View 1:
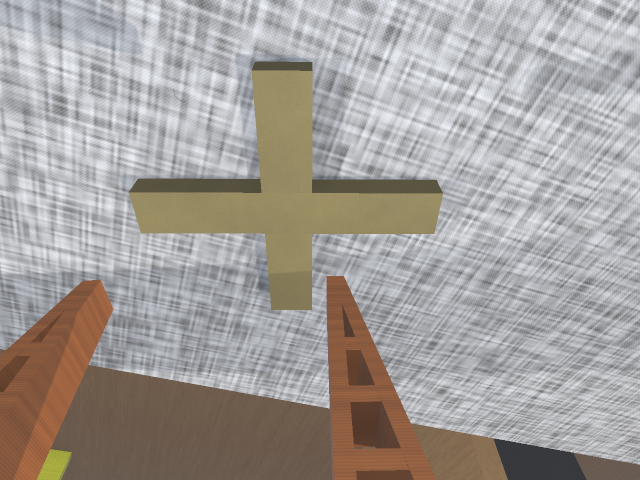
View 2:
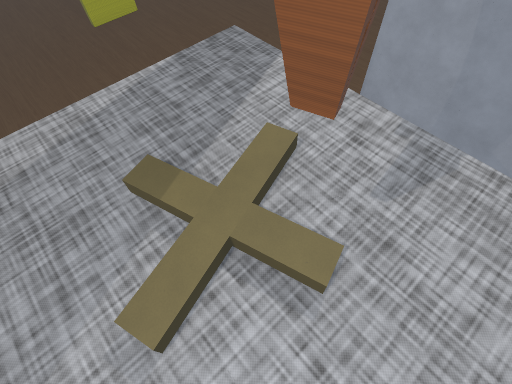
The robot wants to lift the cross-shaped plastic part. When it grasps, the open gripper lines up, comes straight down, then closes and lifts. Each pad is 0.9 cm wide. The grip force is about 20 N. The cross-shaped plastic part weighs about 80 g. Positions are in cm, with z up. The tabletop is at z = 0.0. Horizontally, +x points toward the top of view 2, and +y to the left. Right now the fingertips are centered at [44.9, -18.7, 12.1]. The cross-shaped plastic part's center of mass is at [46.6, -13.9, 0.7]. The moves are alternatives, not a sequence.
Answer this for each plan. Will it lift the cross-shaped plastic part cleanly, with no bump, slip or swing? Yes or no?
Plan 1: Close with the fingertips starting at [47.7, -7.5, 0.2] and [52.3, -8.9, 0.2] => Yes
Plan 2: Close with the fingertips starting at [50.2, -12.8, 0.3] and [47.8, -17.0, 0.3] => Yes
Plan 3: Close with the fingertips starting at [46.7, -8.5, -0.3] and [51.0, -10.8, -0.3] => No
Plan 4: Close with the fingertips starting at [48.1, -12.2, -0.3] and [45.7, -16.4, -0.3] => No
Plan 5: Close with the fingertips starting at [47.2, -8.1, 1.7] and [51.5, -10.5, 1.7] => No
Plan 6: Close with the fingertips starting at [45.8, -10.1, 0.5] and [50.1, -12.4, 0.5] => Yes
